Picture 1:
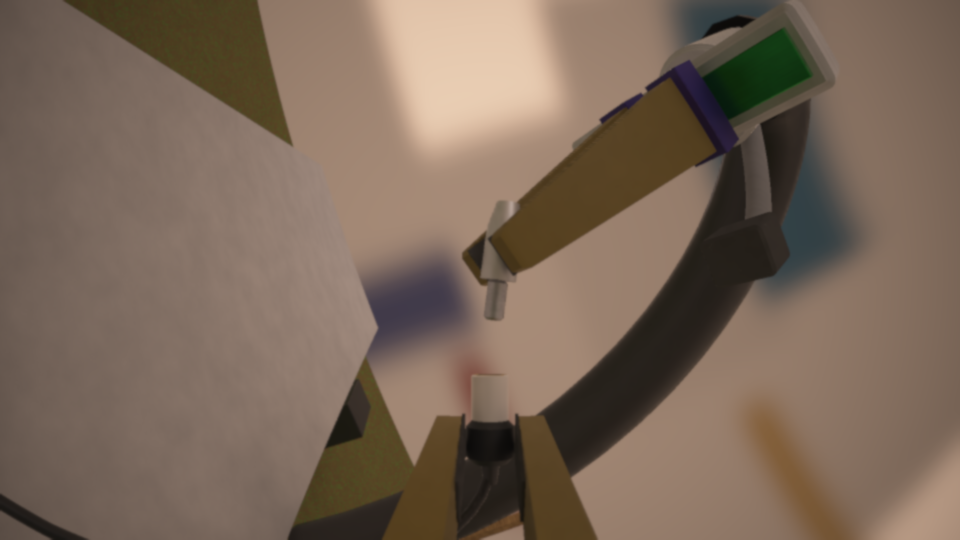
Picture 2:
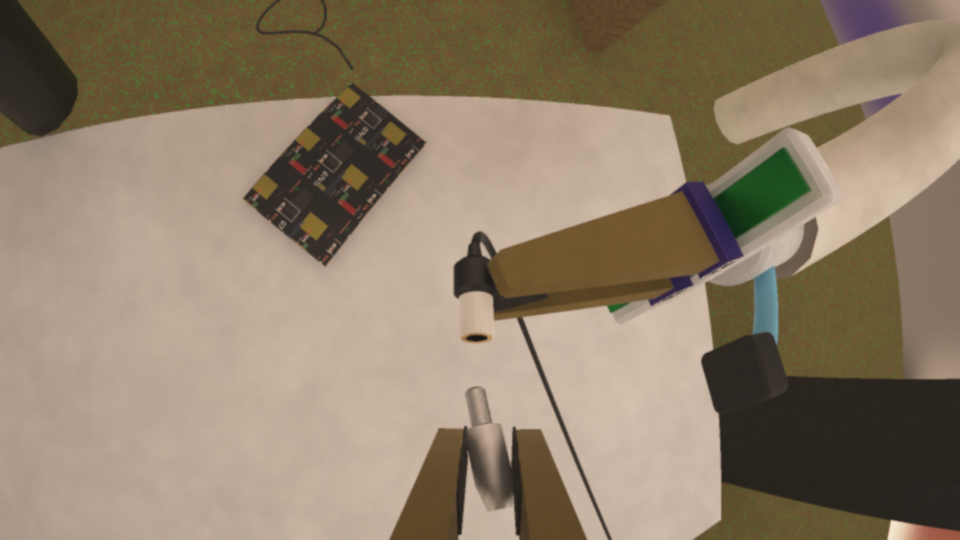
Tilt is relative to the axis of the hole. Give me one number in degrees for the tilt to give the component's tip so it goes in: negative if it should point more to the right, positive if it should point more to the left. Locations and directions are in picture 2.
-9°
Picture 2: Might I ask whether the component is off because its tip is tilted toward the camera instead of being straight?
No
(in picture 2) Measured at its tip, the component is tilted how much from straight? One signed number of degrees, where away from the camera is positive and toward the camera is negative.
+4°
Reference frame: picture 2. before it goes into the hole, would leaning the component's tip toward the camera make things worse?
no
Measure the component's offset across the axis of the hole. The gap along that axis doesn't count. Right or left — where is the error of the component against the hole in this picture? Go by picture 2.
Left
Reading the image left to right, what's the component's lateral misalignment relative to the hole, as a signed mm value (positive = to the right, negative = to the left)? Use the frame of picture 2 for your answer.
-1.0 mm
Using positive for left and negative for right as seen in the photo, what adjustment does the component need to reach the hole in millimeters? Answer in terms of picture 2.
-1.0 mm
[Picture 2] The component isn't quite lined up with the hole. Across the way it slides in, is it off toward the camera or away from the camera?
toward
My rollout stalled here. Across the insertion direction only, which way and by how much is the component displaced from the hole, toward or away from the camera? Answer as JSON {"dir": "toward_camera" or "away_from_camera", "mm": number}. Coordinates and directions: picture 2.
{"dir": "toward_camera", "mm": 1.4}
